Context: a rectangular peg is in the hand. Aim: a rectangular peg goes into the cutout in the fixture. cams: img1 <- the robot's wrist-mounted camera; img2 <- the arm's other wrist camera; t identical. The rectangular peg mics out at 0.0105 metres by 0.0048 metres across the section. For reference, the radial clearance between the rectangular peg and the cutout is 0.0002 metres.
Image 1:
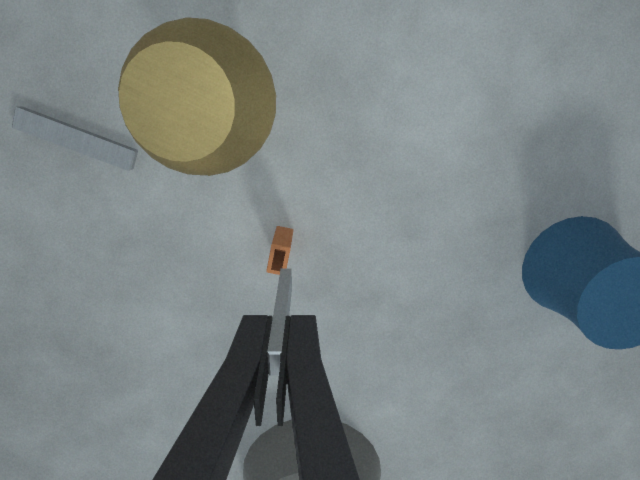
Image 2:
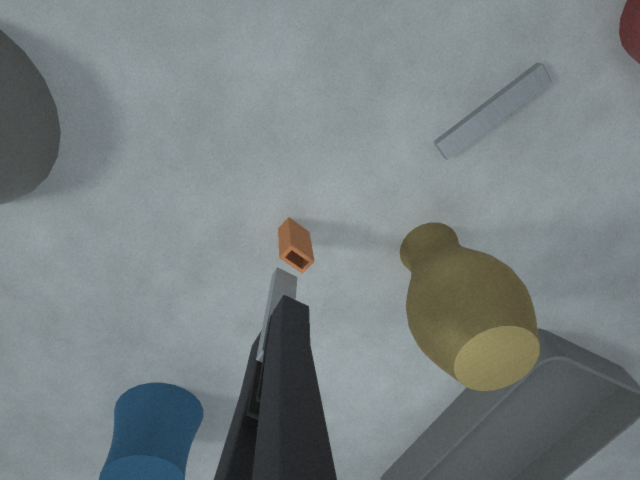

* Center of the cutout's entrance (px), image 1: (278, 260)
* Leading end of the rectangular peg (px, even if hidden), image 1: (286, 277)
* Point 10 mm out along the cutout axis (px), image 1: (276, 268)
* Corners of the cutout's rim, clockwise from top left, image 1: (274, 248), (285, 250), (281, 271), (270, 269)
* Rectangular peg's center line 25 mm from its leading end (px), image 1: (282, 309)
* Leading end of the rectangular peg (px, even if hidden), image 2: (284, 275)
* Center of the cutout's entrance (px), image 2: (296, 259)
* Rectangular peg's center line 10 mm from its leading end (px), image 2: (283, 287)
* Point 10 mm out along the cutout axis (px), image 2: (298, 271)
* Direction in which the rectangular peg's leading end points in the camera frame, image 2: [0.00, -0.43, 0.90]
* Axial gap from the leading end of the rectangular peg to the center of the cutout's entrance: 10 mm
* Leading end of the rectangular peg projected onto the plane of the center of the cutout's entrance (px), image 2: (284, 263)
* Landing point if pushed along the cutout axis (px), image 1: (287, 269)

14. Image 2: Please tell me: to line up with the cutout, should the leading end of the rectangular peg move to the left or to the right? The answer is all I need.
Right

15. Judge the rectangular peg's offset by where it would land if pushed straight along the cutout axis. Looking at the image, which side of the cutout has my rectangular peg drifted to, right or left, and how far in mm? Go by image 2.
Left, 6 mm

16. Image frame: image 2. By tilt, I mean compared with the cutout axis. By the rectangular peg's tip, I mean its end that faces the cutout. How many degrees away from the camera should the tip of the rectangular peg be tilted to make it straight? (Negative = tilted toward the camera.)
-3.9°

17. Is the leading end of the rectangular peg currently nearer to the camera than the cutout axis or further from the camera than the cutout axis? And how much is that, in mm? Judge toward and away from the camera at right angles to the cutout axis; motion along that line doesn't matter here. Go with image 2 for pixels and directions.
1 mm further

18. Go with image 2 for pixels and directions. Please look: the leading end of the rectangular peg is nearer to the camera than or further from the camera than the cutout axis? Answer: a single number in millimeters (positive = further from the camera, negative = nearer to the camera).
1

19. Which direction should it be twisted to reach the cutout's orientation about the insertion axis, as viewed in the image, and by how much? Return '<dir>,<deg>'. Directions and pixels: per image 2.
clockwise,12.1

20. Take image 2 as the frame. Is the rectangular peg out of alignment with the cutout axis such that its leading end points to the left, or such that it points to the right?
Right

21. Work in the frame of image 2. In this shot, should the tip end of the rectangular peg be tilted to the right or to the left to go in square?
It should be tilted to the left.
